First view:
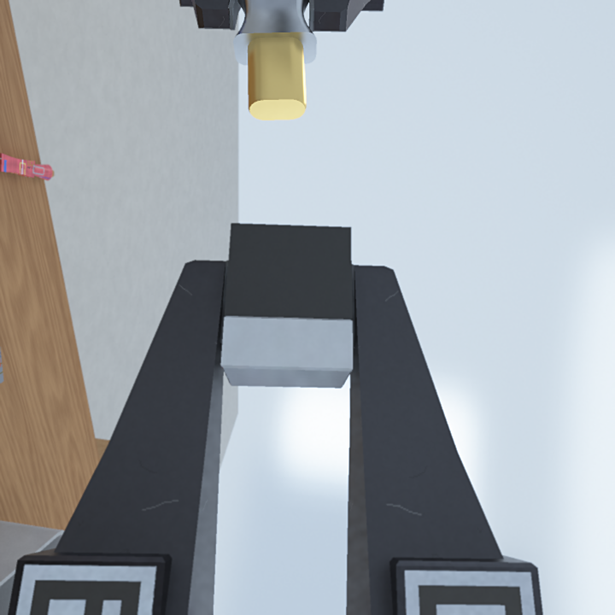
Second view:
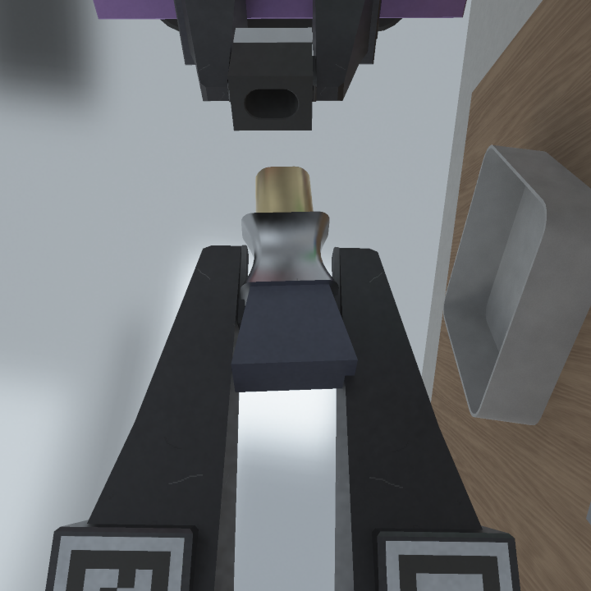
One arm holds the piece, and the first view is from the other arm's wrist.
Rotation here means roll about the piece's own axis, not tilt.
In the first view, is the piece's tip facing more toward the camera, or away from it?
toward

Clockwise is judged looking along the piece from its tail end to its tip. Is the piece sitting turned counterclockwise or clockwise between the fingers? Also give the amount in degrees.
0 degrees
